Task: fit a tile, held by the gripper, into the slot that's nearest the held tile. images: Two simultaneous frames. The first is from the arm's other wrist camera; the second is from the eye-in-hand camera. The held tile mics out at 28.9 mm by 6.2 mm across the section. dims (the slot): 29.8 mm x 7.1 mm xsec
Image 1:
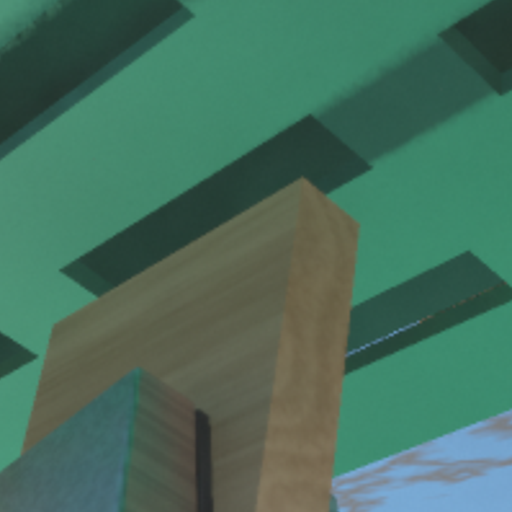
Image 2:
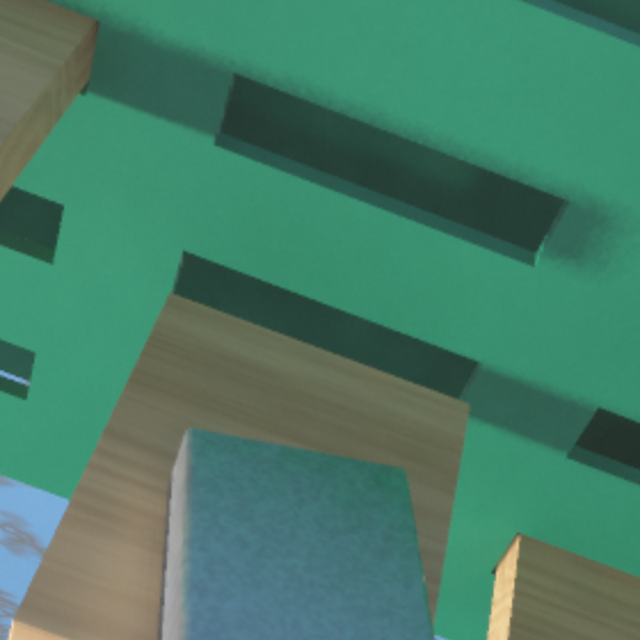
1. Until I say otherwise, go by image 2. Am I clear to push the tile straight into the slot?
Yes. It's lined up and straight, so guide it straight in.
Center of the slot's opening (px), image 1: (204,222)
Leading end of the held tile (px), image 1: (195,275)
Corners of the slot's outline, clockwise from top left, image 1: (58,270), (310,113), (373,168), (118,311)
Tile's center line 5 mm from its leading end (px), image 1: (186,325)
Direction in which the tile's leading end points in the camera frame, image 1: [0.15, -0.82, 0.55]
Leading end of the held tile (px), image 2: (311,371)
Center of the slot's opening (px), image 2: (322,335)
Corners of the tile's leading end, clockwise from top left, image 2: (170,291), (470,402), (445,448), (156,341)
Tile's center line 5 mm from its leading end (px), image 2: (300,406)
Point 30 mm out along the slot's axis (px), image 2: (247,562)
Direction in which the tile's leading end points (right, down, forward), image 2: [0.21, -0.67, 0.72]
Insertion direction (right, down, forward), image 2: [0.22, -0.66, 0.71]
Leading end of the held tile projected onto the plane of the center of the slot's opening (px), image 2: (322,335)
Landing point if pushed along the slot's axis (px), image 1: (206,222)

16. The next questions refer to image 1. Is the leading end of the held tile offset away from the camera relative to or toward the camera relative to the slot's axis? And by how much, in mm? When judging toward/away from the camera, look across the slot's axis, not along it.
0.0 mm

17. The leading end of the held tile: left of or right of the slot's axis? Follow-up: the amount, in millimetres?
Right, 0.1 mm
